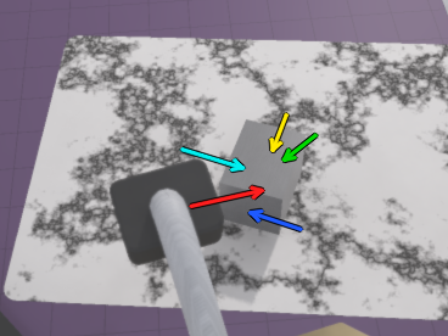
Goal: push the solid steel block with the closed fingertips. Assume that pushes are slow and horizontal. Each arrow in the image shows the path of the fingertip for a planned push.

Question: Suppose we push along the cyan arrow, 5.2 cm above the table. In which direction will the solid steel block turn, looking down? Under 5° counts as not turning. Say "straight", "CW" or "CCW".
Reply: CCW
